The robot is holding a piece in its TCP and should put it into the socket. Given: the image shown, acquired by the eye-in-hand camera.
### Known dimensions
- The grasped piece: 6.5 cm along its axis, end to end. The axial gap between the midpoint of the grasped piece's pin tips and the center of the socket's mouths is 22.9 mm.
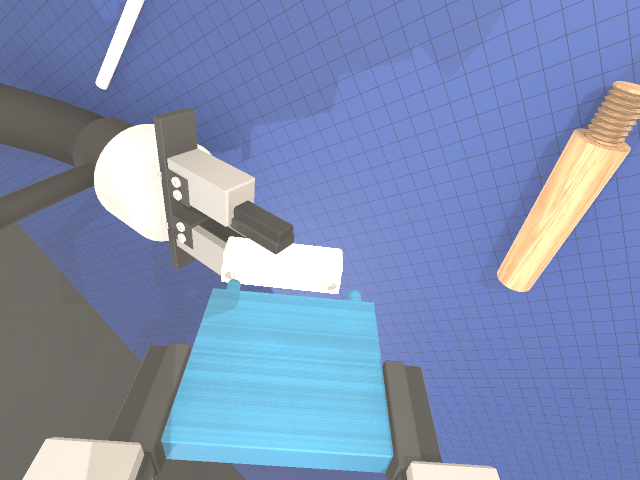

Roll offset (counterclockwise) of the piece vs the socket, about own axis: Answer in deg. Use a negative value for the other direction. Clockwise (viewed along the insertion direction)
1.2
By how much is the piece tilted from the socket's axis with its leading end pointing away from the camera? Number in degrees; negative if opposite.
0.0
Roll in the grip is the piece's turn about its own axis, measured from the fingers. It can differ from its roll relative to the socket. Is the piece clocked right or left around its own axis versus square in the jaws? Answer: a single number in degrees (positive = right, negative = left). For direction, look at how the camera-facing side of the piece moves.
0.0
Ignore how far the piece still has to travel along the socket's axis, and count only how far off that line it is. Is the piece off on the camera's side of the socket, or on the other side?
the camera's side
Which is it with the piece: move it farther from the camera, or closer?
Move it farther from the camera, 19 mm.
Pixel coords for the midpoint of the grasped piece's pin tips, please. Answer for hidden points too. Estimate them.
x=295, y=288
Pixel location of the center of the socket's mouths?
x=280, y=281
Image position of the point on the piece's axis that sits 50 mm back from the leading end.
x=283, y=406
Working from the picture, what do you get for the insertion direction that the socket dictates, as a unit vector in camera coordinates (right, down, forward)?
[0.01, -0.59, 0.80]
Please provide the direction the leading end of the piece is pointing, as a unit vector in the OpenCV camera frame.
[0.01, -0.59, 0.80]
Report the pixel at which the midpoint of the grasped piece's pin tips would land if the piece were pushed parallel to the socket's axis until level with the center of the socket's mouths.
x=298, y=252
